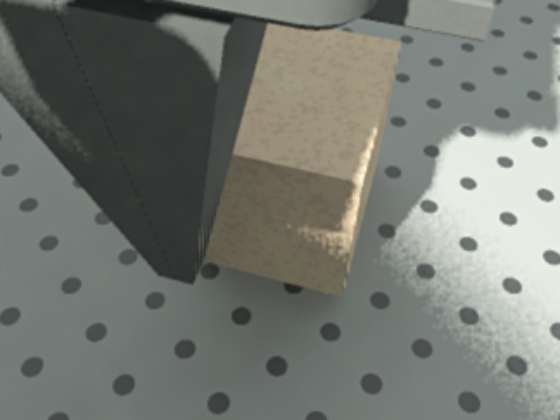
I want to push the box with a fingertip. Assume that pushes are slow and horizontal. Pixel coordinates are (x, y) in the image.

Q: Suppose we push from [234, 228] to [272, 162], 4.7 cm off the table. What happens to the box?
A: It slides along with almost no turn.
